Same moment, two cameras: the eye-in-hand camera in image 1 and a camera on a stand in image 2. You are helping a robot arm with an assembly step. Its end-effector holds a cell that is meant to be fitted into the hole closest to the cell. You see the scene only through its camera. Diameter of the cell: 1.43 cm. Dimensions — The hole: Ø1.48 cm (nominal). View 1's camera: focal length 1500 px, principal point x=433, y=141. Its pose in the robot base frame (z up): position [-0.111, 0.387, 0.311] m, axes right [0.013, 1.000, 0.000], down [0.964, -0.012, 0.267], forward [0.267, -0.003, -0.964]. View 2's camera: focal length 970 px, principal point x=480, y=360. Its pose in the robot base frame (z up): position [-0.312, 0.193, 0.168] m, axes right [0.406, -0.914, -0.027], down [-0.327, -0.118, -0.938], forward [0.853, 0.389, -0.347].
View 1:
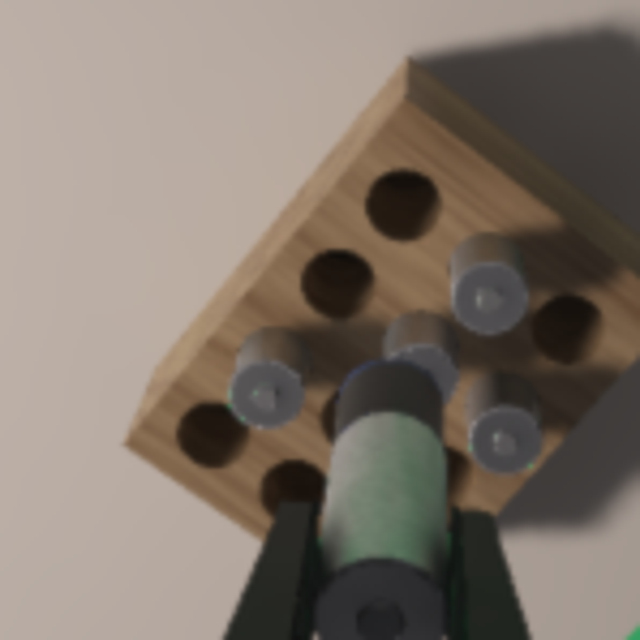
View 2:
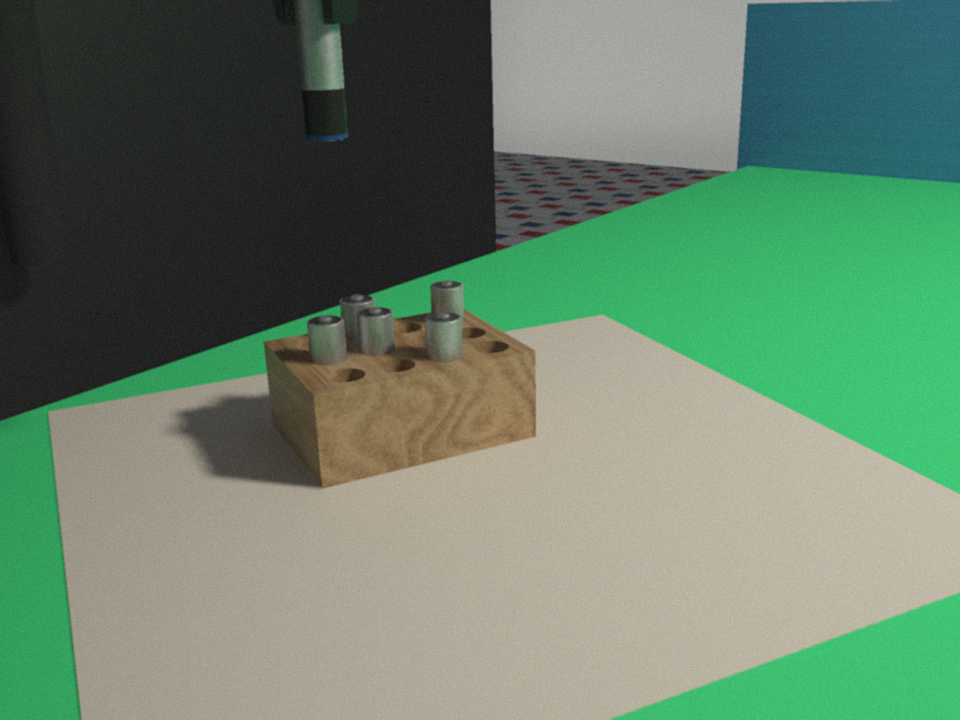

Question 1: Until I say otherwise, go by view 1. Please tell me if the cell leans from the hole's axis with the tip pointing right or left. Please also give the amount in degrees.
0 deg
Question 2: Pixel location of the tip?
x=391, y=405
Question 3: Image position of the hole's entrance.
x=403, y=205
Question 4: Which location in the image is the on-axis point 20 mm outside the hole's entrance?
x=401, y=240
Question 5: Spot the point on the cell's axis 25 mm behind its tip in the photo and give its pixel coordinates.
x=386, y=498
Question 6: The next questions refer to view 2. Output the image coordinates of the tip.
x=327, y=138
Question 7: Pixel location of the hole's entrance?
x=345, y=375
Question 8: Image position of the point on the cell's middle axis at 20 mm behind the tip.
x=322, y=78
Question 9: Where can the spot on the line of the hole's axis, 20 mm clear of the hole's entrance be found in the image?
x=341, y=324
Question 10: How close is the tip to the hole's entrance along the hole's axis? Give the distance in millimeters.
87.6 mm
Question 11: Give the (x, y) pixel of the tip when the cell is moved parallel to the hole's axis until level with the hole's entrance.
x=346, y=375
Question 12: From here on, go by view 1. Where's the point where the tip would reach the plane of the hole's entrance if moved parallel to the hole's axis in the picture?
x=403, y=205
